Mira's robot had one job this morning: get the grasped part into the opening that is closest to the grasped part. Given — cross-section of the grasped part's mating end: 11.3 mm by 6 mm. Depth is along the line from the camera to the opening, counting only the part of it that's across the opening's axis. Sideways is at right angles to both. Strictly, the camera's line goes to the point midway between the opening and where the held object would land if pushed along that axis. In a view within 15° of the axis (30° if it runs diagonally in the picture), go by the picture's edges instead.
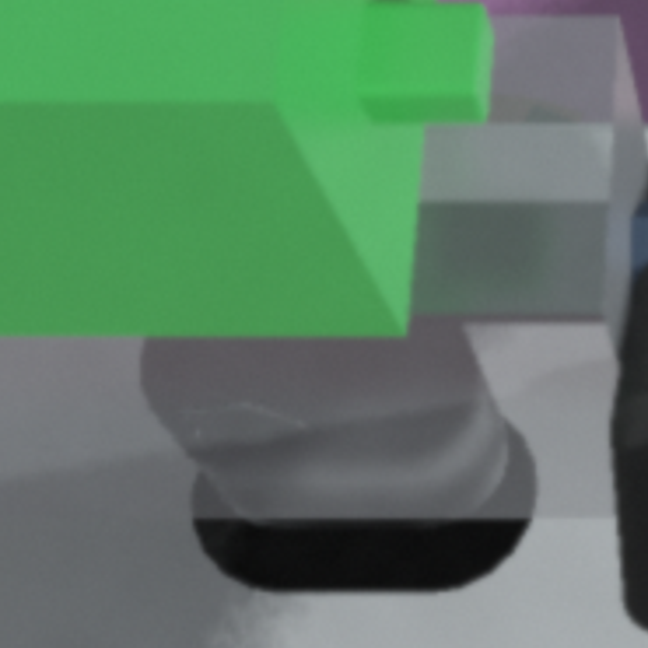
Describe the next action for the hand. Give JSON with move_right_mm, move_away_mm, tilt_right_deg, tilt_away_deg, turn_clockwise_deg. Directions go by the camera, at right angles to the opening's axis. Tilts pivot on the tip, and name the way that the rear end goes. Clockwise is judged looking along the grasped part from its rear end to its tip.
{"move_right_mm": -0.6, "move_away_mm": -0.2, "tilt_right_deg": 0, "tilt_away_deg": 0, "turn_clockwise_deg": 0}
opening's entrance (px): (364, 492)
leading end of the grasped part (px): (362, 456)
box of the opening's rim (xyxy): [199, 400, 528, 587]
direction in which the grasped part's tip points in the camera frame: [0.00, 0.41, 0.91]
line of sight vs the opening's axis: 22 degrees
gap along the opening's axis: 3 mm
